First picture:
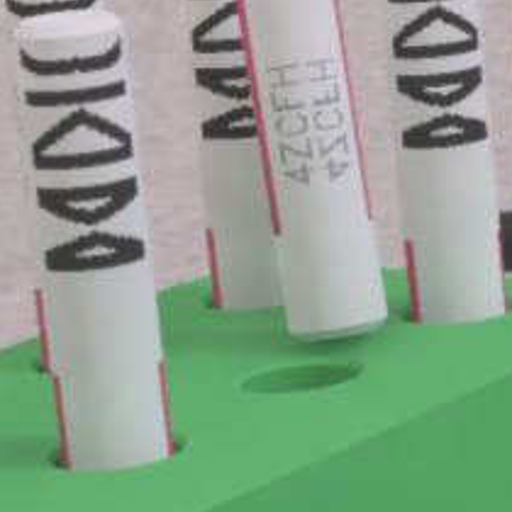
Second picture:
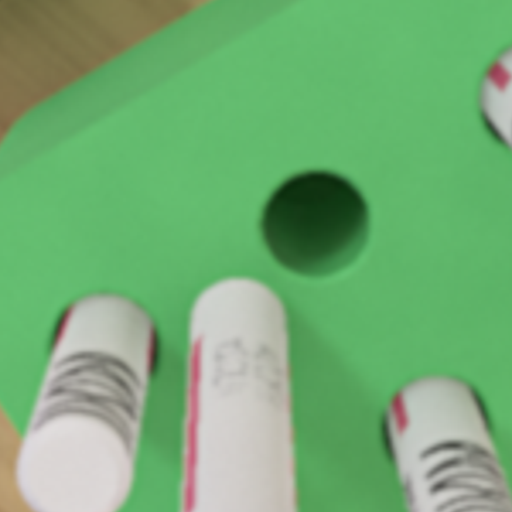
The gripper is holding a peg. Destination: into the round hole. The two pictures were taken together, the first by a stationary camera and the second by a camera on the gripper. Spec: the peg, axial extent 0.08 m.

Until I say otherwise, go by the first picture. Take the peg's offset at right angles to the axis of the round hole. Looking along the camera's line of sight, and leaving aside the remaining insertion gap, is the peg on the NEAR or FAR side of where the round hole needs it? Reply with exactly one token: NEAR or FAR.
FAR

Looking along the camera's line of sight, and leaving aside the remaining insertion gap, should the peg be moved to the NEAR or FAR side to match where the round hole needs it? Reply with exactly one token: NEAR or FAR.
NEAR

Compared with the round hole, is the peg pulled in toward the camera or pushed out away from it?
Pushed out

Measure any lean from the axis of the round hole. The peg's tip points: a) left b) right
b

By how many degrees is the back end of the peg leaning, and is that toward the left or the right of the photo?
3°, toward the left.

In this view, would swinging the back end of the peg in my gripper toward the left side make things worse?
Yes

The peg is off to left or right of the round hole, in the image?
Right

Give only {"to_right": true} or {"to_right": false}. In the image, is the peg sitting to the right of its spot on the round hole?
{"to_right": true}

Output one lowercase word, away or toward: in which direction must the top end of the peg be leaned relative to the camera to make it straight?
toward

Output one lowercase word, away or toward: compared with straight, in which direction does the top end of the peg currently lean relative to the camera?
away
